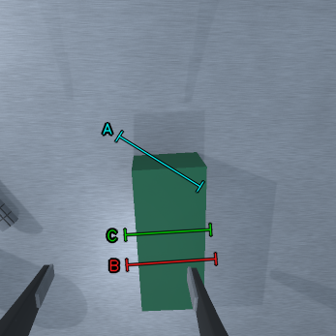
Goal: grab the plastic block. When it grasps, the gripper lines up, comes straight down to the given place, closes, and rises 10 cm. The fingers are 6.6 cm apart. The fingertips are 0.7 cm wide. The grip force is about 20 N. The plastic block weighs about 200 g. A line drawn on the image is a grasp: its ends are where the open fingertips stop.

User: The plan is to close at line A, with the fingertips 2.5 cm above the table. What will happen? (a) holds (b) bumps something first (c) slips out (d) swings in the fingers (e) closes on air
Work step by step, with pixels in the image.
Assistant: Open fingertips: (119, 136) and (200, 186)
Way in: a finger hits the plastic block at (201, 198).
Answer: b
